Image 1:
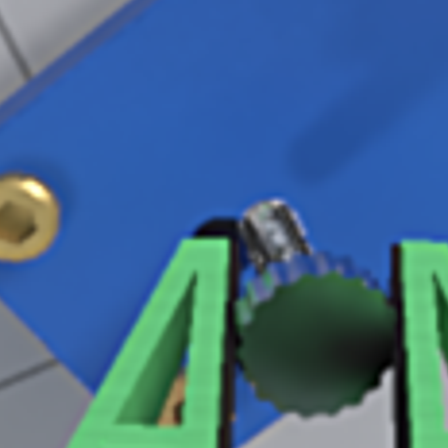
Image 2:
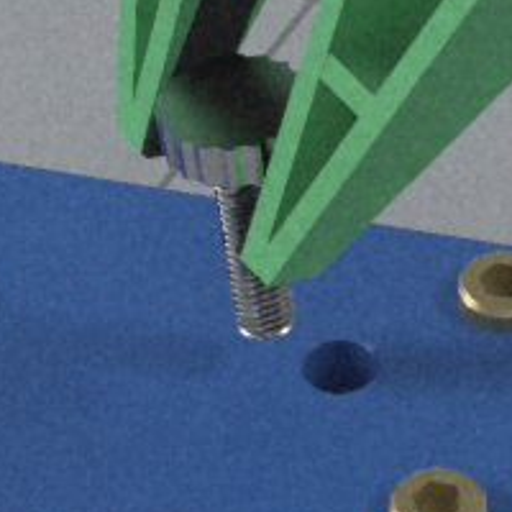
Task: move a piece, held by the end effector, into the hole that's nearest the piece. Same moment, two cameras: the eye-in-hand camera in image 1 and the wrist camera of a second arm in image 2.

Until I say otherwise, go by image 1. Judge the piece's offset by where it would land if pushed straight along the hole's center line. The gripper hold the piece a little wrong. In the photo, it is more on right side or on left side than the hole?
Right side
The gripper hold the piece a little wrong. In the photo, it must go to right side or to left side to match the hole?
Left side
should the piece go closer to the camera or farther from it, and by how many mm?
farther from the camera, 3 mm
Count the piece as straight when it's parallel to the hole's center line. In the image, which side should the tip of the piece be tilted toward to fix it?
Right
